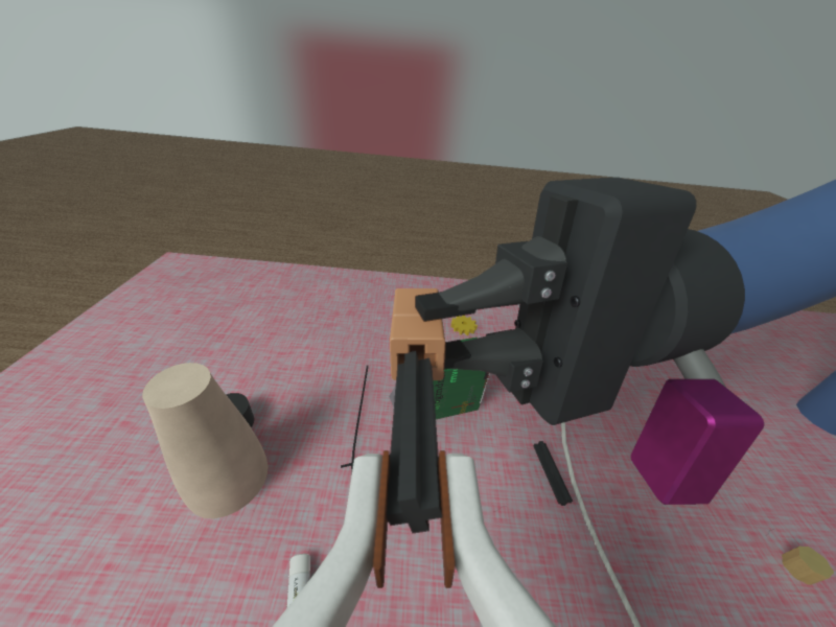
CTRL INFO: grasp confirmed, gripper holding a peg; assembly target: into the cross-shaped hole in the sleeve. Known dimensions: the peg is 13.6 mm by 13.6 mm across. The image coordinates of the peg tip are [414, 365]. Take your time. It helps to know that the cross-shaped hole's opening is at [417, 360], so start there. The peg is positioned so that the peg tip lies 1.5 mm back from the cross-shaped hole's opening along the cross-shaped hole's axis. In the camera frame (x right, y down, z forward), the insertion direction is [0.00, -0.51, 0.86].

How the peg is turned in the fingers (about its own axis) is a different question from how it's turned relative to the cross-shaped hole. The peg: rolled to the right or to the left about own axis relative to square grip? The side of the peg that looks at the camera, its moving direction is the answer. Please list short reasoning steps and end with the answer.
Across its tip, its midline runs from [398, 368] to [430, 362]
Square in the fingers, that would run from [398, 365] to [431, 365]
So it's rolled about 15° to the left
Answer: Left
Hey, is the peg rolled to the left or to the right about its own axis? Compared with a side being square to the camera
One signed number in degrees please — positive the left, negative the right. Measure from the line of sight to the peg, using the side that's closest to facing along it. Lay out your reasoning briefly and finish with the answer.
Across its tip, its midline runs from [398, 368] to [430, 362]
Square to the camera, that would run from [398, 365] to [431, 365]
So it's rolled about 15° to the left
Answer: 15
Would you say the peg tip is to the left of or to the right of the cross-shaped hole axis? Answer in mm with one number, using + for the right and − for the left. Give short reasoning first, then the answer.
Tip at [414, 365], cross-shaped hole at [417, 360]
Gap along the axis ≈ 1.5 mm
Pushed straight in, it lands at [414, 363]
Its miss has a component of 2.7 px to the left
Scale that way ≈ 2.42 px/mm
Offset = 2.7 / 2.42 = 1.1 mm
Answer: -1.1
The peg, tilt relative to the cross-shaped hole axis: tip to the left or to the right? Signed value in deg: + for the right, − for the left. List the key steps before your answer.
Tip at [414, 365]
50 mm back along its center line: [414, 474]
If it were straight, that would be at [414, 482]
The difference has a component of 0.3 px to the left
At about 3.6 px/mm, that's 0.3 / 3.6 = 0.1 mm
Its back end leans asin(0.1 / 50) = 0° that way
Answer: 0
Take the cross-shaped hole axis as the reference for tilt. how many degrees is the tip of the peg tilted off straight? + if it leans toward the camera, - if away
-4°
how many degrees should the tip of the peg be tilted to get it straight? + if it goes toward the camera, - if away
+4°
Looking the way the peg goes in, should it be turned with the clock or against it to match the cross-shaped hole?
With it
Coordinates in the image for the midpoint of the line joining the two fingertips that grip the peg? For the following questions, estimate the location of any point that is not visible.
[414, 461]
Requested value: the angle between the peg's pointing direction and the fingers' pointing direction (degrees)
7
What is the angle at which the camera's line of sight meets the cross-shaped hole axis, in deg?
39
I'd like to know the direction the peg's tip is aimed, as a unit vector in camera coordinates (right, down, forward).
[0.00, -0.45, 0.89]
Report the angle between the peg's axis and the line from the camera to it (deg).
37
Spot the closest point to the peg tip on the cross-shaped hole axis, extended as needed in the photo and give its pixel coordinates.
[417, 362]
